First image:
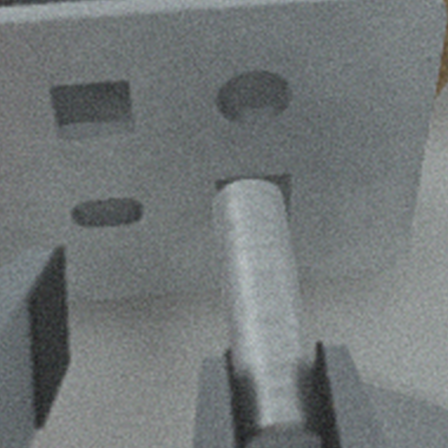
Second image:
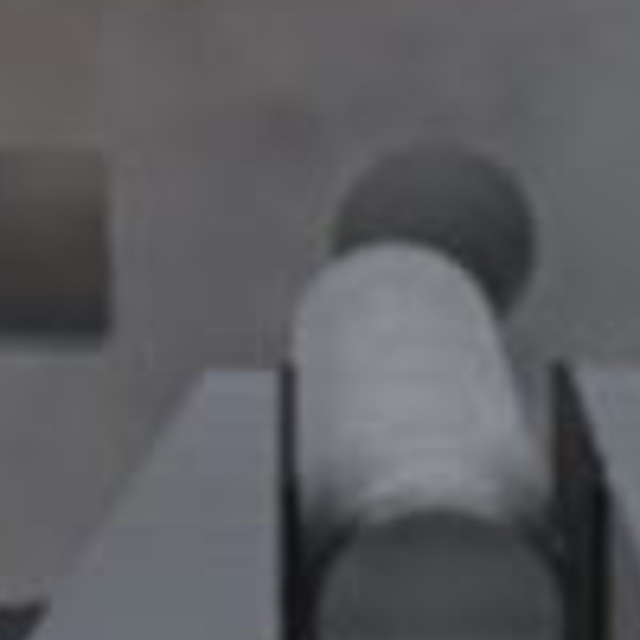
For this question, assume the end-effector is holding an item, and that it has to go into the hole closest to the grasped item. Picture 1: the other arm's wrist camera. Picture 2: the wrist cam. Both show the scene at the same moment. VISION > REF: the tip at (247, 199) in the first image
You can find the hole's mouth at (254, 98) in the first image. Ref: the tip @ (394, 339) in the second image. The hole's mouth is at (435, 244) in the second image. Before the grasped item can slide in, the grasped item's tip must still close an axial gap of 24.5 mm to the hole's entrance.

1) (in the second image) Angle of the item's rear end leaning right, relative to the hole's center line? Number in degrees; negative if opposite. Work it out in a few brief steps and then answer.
Tip at (394, 339)
30 mm back along its center line: (421, 509)
If it were straight, that would be at (420, 506)
The difference has a component of 0.8 px right
At about 19.84 px/mm, that's 0.8 / 19.84 = 0.0 mm
Its rear end leans asin(0.0 / 30) = 0° that way
Final answer: 0
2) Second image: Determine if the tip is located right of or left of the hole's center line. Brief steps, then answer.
Tip at (394, 339), hole at (435, 244)
Gap along the axis ≈ 24.5 mm
Pushed straight in, it lands at (379, 243)
Its miss has a component of 56.2 px left
Scale that way ≈ 13.98 px/mm
Offset = 56.2 / 13.98 = 4.0 mm
Final answer: Left
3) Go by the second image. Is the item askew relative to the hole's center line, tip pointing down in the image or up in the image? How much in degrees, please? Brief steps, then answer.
Tip at (394, 339)
30 mm back along its center line: (421, 509)
If it were straight, that would be at (420, 506)
The difference has a component of 2.2 px down in the image
At about 19.29 px/mm, that's 2.2 / 19.29 = 0.1 mm
Its rear end leans asin(0.1 / 30) = 0° that way
Final answer: 0 degrees
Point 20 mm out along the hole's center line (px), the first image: (267, 178)
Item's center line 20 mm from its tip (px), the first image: (261, 298)
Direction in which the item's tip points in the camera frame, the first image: [-0.09, -0.66, 0.75]
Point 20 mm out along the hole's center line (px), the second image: (454, 321)
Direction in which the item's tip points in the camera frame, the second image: [0.05, -0.08, 1.00]
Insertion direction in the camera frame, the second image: [0.05, -0.08, 1.00]
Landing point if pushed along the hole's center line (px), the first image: (233, 99)
